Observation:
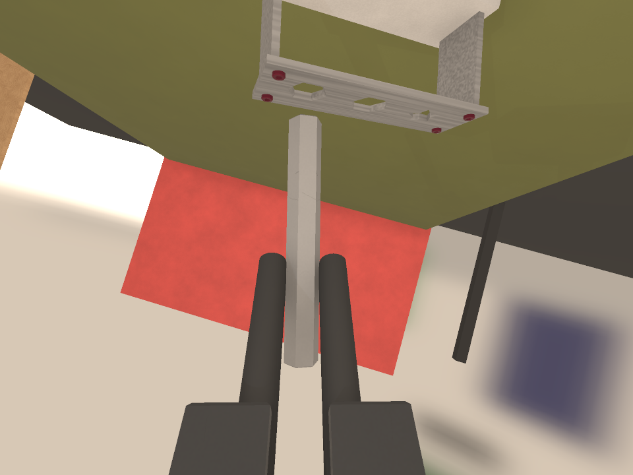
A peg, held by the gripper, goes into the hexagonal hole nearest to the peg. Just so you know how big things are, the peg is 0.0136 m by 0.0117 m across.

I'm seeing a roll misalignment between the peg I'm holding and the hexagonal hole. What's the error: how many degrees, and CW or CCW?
6° CCW
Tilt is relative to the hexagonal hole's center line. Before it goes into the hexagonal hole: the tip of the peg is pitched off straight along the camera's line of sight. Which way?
Away from the lens
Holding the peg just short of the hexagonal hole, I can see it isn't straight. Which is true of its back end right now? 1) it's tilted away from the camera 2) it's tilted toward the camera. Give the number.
2
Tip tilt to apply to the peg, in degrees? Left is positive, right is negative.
-2°
